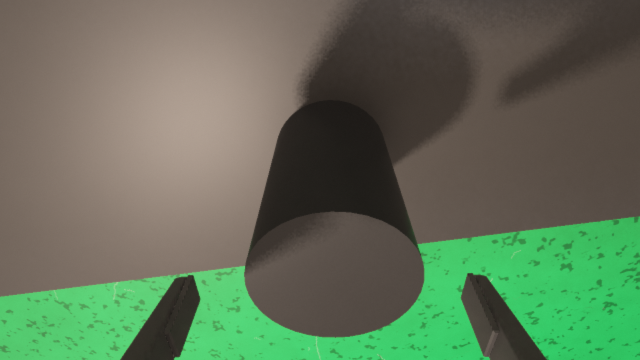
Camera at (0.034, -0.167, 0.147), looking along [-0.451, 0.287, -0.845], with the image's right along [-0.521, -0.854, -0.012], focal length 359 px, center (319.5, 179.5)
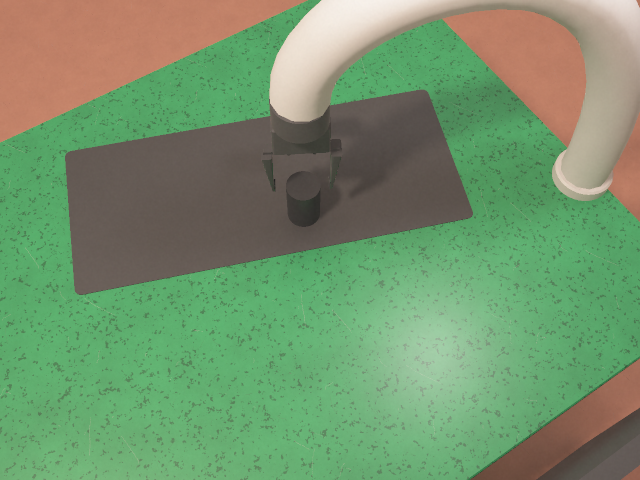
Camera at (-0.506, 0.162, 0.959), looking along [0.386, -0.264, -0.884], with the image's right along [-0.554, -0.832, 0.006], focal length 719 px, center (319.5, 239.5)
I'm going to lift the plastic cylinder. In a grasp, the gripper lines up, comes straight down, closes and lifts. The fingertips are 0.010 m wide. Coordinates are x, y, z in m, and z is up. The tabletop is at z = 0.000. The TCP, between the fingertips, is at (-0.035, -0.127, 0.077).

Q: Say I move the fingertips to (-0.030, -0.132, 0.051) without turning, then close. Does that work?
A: Yes.
